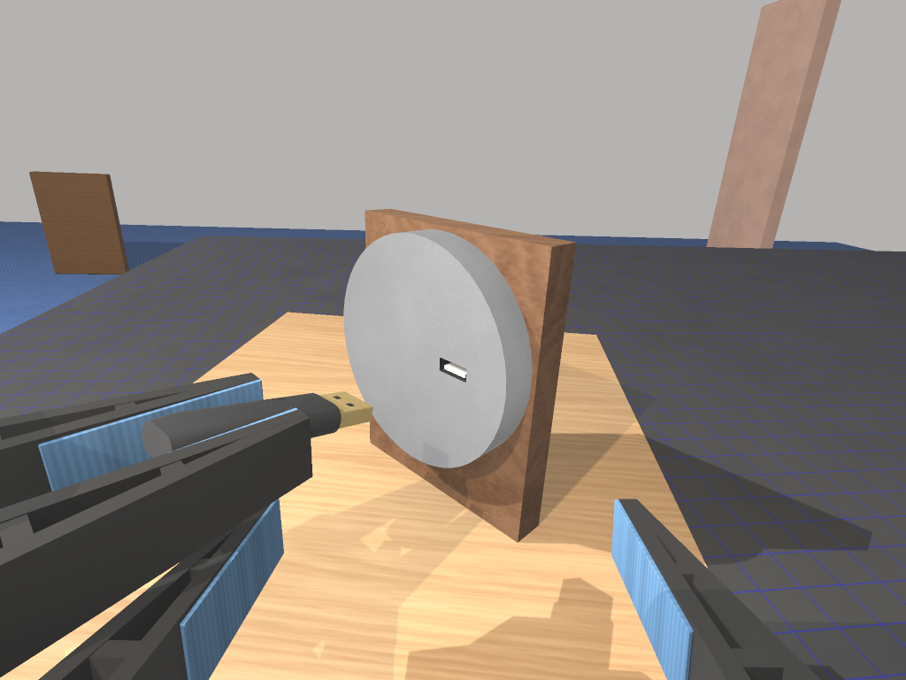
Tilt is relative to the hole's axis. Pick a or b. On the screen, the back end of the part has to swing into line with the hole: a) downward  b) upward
a
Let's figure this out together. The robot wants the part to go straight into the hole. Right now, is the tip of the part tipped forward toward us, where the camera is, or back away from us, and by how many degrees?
Back away from us, 14 degrees.
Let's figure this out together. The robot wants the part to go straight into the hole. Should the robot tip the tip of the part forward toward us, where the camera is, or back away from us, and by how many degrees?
Forward toward us, 14 degrees.
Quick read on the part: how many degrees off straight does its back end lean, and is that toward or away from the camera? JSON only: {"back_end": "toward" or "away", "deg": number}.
{"back_end": "toward", "deg": 14}
